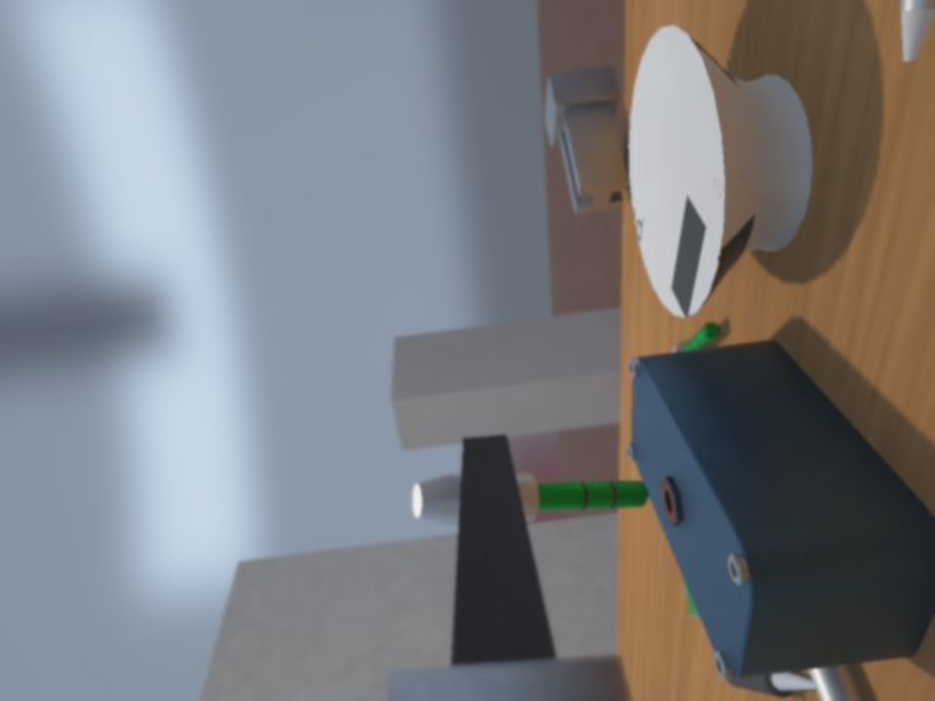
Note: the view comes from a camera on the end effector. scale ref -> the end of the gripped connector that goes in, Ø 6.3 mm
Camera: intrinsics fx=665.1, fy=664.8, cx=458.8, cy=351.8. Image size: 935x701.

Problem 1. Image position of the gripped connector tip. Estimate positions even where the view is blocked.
(643, 493)
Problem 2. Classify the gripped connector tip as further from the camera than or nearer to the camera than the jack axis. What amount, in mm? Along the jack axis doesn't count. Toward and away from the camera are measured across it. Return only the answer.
Nearer, 29.1 mm
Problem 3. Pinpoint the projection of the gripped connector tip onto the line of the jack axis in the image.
(622, 507)
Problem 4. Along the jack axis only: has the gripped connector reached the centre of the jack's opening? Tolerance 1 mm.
No
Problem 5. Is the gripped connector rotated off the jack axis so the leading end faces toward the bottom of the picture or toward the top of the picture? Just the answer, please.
Down
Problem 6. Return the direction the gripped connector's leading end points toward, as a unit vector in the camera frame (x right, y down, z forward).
[0.95, 0.04, 0.31]
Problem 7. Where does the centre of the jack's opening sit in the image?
(668, 501)
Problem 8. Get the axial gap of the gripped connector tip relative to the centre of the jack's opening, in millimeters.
13.2 mm
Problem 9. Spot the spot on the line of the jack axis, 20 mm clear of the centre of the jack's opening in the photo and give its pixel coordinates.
(597, 510)
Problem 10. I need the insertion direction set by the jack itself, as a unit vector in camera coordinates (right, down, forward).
[0.99, -0.13, -0.01]
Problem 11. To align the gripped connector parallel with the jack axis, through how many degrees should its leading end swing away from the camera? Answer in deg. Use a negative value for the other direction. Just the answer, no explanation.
-20.4
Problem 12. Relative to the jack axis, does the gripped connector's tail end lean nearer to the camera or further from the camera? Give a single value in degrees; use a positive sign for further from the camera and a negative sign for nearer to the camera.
-20.4
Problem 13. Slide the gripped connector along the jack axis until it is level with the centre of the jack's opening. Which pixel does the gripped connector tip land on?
(697, 486)
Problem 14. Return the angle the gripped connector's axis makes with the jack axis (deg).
20.9 degrees
